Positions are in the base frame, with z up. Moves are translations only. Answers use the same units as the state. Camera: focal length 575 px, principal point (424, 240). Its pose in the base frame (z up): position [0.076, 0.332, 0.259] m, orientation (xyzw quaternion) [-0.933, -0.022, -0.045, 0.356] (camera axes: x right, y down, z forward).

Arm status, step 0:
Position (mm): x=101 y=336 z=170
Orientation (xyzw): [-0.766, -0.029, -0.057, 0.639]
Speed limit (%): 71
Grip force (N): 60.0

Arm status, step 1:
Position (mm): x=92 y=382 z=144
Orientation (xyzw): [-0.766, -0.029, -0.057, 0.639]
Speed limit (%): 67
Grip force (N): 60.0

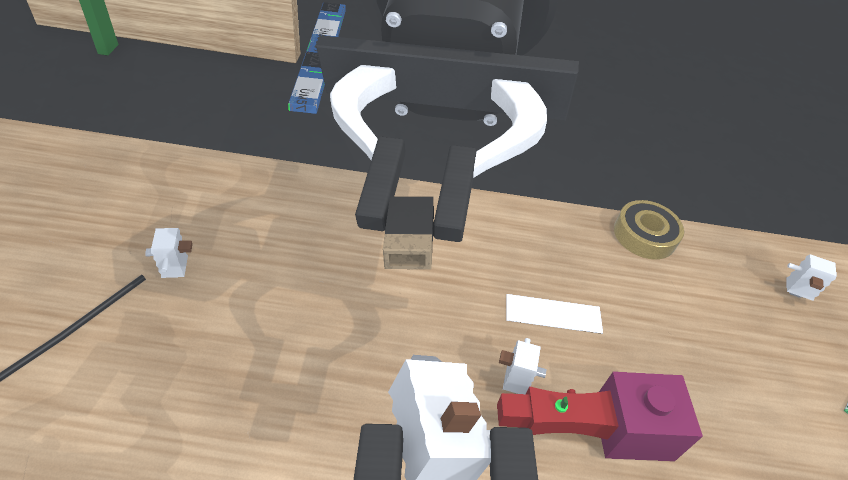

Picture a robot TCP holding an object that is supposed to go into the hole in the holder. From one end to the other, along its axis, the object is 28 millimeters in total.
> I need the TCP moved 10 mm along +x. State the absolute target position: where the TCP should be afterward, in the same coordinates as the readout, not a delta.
x=102 y=382 z=144
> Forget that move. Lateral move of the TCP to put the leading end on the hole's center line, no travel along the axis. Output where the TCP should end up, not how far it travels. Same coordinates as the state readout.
x=86 y=383 z=147
